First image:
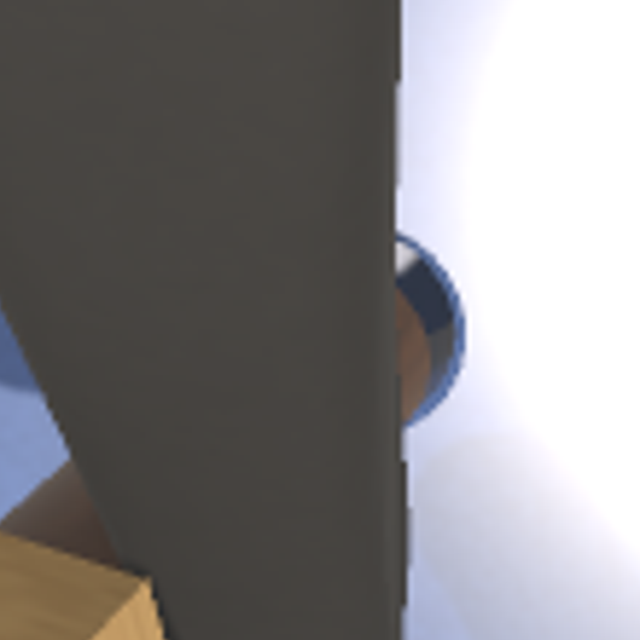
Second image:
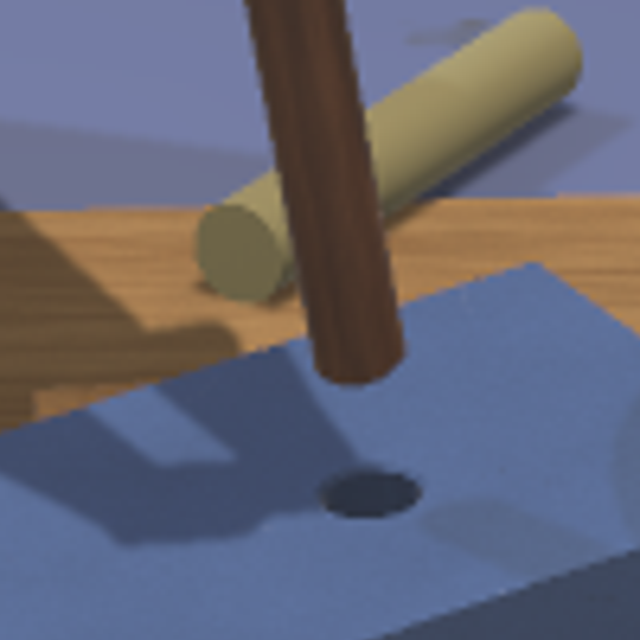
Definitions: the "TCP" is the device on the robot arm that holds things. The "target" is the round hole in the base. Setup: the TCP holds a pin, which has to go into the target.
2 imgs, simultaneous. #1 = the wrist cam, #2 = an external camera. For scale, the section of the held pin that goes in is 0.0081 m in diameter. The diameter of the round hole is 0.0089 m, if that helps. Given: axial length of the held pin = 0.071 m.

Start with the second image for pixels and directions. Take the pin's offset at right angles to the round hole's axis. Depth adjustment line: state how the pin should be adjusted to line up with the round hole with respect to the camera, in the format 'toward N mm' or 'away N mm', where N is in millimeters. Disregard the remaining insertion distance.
toward 0.7 mm
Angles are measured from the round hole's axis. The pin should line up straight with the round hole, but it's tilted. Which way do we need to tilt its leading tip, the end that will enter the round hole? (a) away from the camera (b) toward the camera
b
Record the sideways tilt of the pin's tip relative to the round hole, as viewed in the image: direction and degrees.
Right, 5°
